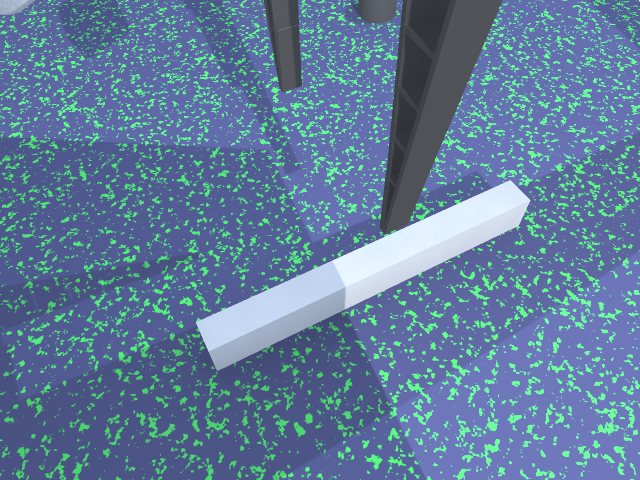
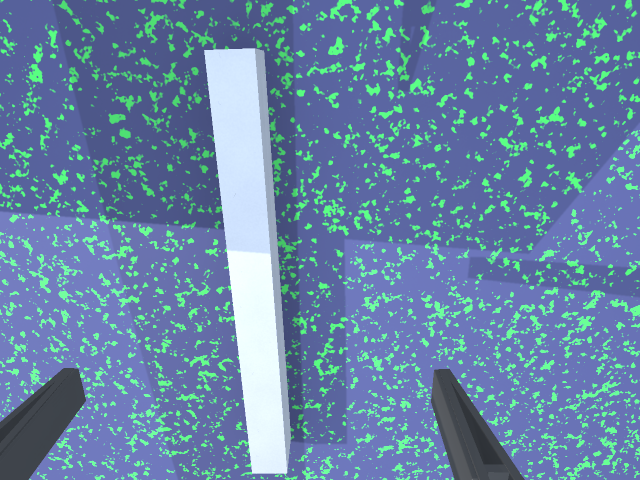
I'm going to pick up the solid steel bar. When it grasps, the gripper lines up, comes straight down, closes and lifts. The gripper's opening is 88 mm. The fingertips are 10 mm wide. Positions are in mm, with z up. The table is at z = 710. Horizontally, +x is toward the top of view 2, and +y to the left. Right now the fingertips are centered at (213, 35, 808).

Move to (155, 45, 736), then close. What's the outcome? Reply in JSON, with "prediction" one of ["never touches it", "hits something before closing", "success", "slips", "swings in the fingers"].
{"prediction": "never touches it"}

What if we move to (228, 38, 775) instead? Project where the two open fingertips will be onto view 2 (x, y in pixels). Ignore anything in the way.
(119, 275) and (404, 274)

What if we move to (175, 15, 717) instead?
(238, 324) and (425, 324)
